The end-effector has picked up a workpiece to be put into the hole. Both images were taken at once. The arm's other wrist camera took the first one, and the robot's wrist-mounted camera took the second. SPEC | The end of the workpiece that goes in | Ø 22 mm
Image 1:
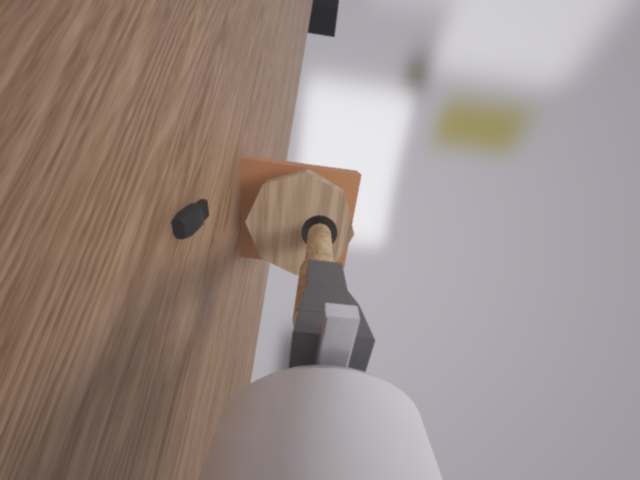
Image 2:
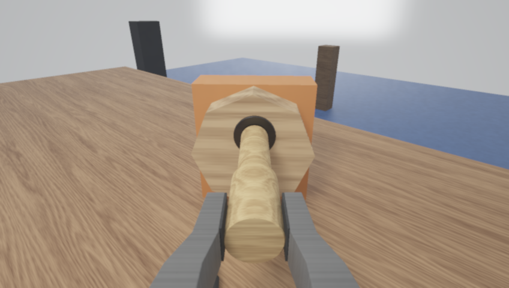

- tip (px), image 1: (319, 234)
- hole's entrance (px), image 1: (319, 233)
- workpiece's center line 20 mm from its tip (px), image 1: (319, 243)
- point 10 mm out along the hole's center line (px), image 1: (319, 237)
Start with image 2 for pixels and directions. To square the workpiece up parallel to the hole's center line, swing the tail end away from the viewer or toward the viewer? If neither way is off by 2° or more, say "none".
none
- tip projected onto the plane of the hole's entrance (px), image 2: (254, 136)
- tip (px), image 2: (254, 137)
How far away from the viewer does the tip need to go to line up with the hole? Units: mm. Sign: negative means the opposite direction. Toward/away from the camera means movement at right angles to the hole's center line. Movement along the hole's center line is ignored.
-0.1
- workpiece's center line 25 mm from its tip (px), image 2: (254, 151)
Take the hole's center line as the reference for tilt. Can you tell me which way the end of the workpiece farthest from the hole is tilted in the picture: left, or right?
Right
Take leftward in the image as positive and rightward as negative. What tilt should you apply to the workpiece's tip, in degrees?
-2°
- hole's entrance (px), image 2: (254, 136)
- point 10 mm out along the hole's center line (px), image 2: (254, 141)
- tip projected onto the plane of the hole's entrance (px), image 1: (319, 233)
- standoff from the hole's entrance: 2.4 mm
